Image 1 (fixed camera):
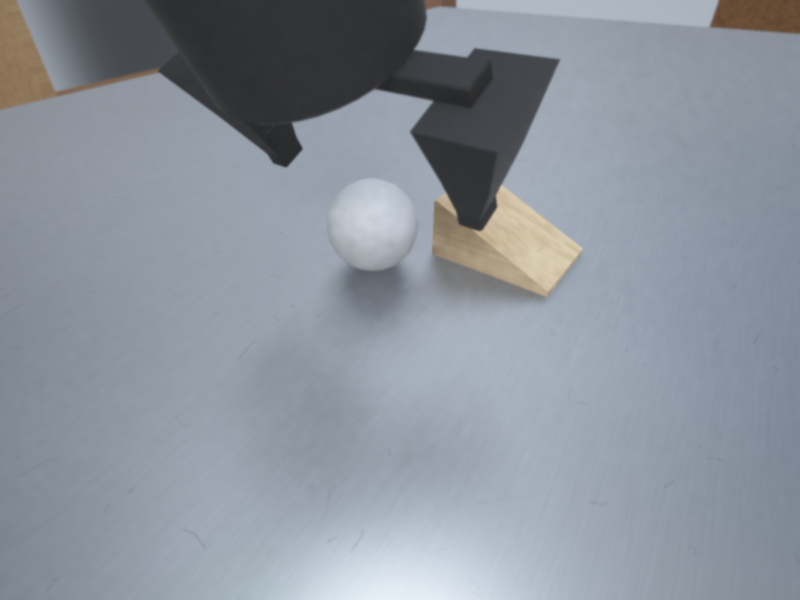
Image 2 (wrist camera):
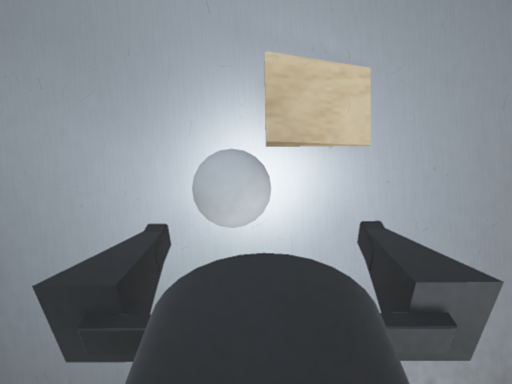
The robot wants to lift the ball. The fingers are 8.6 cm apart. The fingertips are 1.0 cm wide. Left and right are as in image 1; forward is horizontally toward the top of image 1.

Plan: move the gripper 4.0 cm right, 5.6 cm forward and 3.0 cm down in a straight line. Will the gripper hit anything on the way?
No
